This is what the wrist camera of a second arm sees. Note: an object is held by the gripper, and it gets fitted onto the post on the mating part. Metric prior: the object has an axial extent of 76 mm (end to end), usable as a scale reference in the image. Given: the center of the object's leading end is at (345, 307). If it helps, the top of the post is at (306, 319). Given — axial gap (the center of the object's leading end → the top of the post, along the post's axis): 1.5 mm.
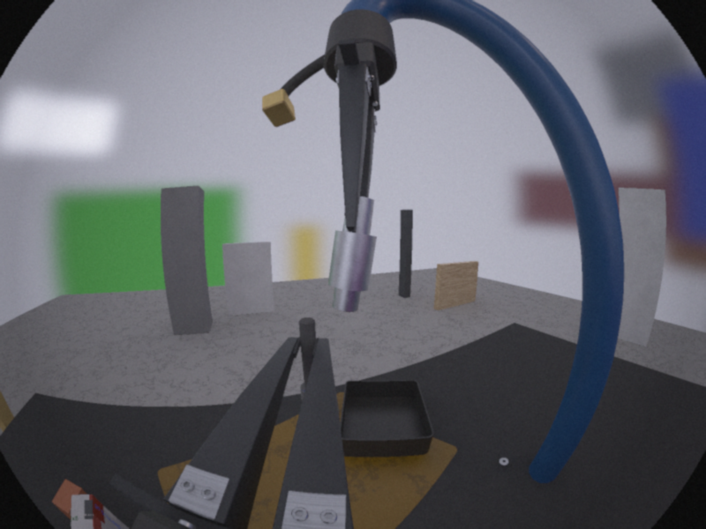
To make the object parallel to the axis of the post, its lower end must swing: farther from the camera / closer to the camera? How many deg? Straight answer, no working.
1° farther

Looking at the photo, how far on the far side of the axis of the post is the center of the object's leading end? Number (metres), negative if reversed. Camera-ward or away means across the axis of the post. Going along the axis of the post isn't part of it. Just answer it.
0.0170

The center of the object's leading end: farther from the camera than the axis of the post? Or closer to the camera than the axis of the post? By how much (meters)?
0.0170 m farther

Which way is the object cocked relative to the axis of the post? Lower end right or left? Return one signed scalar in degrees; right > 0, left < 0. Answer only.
-9

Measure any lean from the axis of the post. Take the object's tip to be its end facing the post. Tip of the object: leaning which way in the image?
Left
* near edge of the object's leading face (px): (346, 312)
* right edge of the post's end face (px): (313, 319)
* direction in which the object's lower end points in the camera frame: [-0.15, 0.98, 0.12]
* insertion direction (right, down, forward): [0.00, 0.99, 0.15]
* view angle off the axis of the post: 69°
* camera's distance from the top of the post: 15.8 cm
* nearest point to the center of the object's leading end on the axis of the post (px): (306, 317)
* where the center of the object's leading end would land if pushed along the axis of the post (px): (345, 309)
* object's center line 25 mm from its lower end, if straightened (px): (344, 272)
